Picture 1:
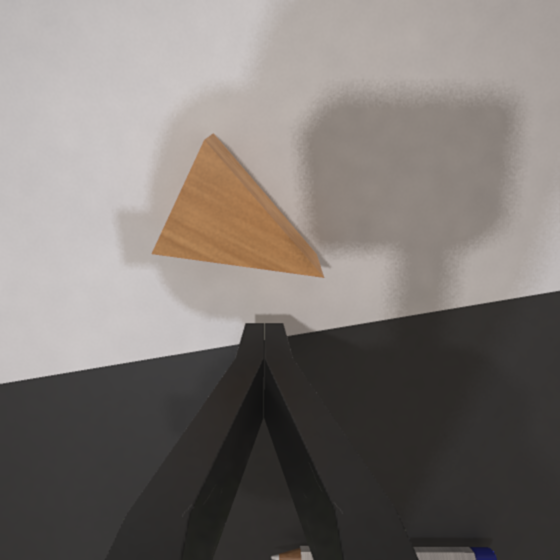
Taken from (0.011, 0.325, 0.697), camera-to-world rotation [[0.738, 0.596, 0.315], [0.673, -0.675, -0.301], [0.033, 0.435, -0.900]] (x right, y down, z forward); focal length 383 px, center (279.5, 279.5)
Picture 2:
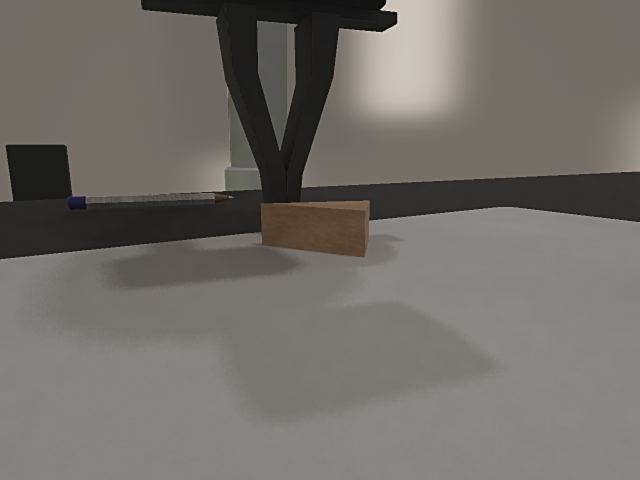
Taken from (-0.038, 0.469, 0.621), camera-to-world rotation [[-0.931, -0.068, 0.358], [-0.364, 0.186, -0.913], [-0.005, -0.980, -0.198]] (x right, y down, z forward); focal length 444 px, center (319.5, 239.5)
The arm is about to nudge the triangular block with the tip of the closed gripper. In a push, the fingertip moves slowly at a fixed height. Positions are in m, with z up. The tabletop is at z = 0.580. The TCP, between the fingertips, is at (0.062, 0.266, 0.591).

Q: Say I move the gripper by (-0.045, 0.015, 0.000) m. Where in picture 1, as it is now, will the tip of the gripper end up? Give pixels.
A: (181, 236)

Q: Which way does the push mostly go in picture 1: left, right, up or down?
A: up

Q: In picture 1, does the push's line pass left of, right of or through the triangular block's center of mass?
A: Left of it

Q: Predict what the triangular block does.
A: It slides, and turns clockwise by about 20° (seen from above).

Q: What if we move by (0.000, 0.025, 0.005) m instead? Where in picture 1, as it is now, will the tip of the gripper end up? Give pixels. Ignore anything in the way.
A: (317, 311)
